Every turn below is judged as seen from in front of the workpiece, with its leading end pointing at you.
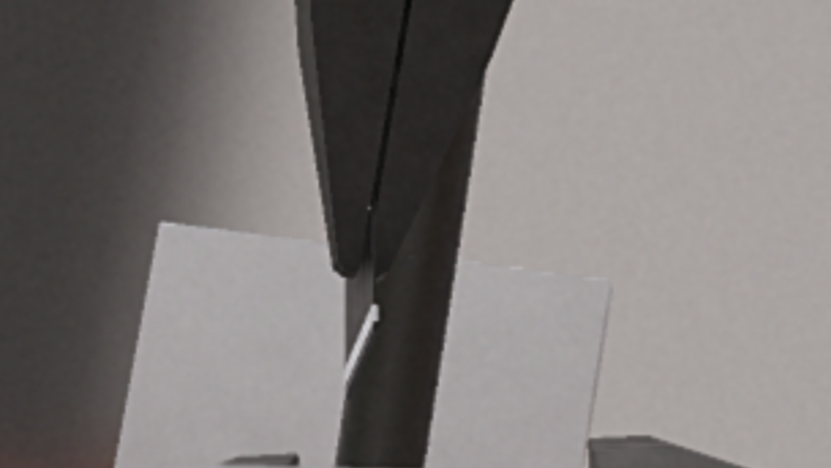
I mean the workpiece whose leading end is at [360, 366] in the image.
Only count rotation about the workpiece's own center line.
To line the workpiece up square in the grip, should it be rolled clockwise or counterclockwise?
Counterclockwise
